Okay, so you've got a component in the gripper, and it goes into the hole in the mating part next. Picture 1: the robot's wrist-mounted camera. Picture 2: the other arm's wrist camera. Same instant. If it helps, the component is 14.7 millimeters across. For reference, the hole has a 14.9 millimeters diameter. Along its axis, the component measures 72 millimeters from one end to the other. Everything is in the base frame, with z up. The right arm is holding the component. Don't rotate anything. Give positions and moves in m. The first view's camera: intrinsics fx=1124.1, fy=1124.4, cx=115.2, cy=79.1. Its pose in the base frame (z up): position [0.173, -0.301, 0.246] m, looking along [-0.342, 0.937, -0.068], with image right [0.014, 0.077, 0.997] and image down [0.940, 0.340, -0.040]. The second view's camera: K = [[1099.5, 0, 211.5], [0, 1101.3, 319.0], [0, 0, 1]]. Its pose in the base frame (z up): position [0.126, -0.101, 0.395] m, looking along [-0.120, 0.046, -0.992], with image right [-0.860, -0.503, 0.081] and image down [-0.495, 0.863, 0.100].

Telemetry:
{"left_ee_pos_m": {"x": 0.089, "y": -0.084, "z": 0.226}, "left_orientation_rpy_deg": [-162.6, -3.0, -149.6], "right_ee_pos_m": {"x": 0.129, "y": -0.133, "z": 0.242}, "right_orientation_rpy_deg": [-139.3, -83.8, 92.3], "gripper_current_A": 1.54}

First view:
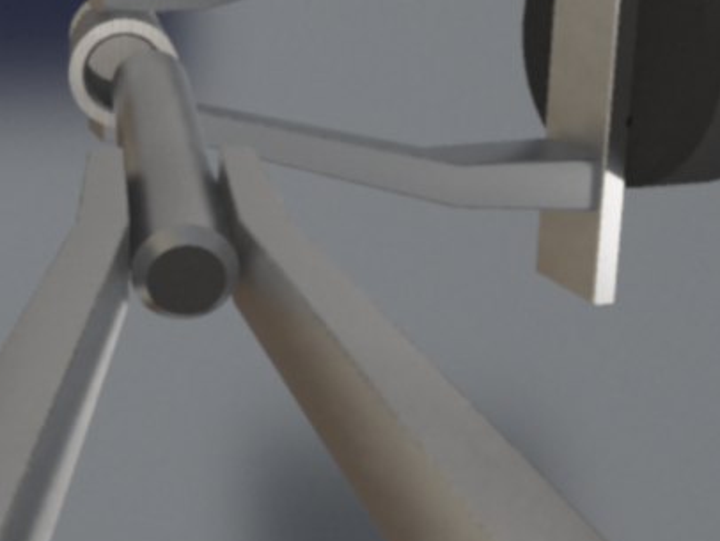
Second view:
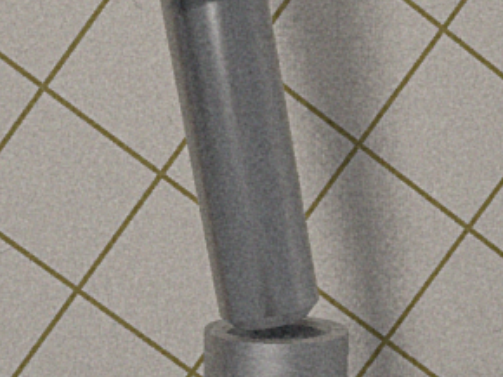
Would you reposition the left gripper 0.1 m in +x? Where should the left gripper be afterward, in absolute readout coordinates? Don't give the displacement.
{"x": 0.189, "y": -0.084, "z": 0.226}
